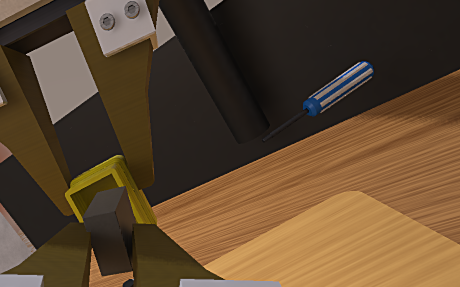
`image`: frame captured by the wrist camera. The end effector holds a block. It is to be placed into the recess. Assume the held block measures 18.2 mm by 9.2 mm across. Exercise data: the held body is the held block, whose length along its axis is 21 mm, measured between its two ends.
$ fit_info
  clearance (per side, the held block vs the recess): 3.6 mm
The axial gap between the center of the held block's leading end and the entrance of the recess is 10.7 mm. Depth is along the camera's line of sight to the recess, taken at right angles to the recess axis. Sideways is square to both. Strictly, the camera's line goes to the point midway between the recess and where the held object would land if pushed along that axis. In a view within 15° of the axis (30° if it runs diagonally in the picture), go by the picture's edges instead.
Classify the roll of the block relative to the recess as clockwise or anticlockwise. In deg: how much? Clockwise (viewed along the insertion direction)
Clockwise, 13°

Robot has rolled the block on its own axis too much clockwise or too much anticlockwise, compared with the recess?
clockwise

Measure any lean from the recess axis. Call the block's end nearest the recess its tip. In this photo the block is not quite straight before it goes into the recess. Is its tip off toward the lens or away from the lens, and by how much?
Toward the lens, 7°

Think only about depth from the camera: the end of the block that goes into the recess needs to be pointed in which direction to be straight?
Away from the camera

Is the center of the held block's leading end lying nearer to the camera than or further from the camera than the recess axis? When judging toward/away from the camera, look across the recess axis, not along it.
Nearer

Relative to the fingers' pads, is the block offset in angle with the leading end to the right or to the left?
Right

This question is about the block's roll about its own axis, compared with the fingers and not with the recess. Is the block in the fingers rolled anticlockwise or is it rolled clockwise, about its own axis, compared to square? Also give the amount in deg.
Anticlockwise, 17°
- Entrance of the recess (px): [108, 217]
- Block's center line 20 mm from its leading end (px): [108, 243]
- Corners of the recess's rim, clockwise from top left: [69, 195], [111, 173], [146, 238], [105, 258]
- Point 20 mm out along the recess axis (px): [99, 235]
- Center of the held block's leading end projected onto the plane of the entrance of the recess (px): [122, 207]
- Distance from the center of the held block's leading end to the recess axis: 6.1 mm
